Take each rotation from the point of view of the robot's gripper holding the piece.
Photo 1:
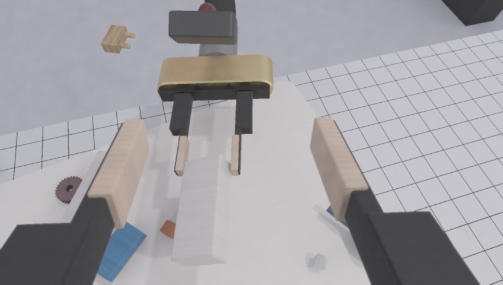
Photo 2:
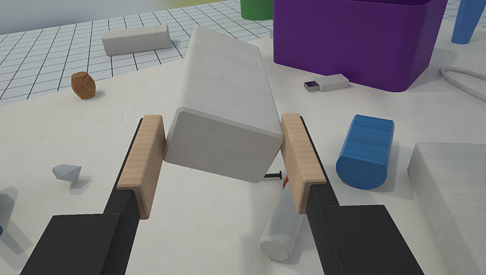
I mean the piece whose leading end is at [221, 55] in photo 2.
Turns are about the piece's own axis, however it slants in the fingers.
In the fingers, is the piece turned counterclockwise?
no
